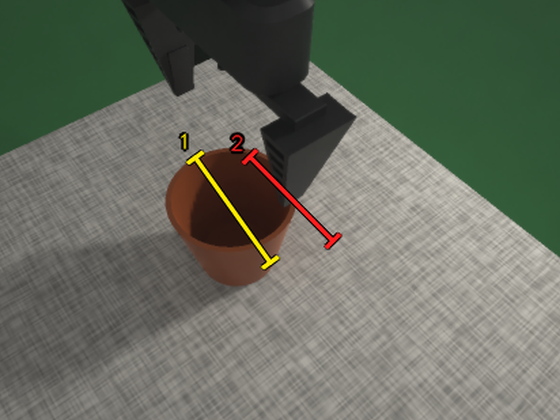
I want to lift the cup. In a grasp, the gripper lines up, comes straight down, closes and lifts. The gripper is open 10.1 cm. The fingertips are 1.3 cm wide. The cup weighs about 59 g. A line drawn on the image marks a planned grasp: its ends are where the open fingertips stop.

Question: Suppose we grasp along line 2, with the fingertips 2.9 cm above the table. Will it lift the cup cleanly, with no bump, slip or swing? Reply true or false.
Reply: false
